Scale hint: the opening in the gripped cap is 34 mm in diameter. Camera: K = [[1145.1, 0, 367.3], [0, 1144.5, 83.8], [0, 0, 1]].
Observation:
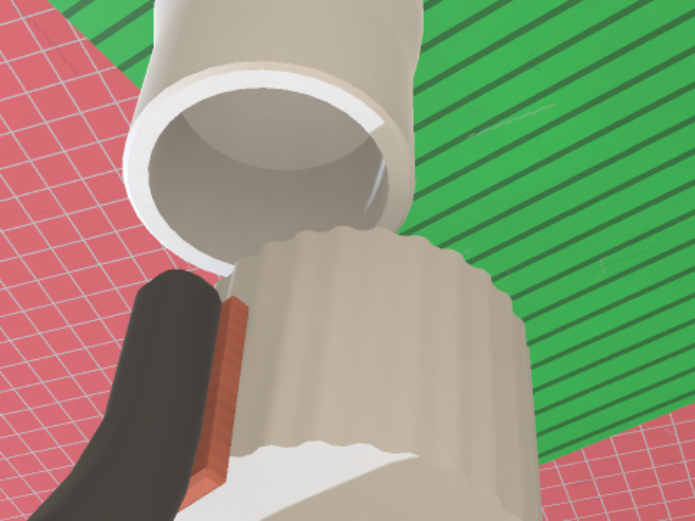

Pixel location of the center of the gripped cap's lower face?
(361, 356)
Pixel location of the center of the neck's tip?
(268, 184)
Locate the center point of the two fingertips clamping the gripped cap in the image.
(349, 425)
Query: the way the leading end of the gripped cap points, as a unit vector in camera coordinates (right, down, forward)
[0.06, -0.52, 0.85]
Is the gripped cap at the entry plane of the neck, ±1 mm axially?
no
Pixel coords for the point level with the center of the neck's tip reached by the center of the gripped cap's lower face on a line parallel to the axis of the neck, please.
(363, 290)
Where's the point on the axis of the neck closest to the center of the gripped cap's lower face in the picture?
(260, 249)
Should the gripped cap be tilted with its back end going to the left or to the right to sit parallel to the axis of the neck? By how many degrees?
3° right
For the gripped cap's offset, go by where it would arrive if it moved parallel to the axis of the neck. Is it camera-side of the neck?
No.
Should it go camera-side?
Yes.
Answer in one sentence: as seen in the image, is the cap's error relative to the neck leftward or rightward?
Its error is rightward.
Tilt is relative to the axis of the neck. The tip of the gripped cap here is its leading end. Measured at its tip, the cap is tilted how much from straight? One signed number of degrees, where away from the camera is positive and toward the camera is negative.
+4°
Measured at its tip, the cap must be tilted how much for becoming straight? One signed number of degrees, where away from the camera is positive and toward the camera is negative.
-4°
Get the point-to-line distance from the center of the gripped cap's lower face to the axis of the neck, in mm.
19.9
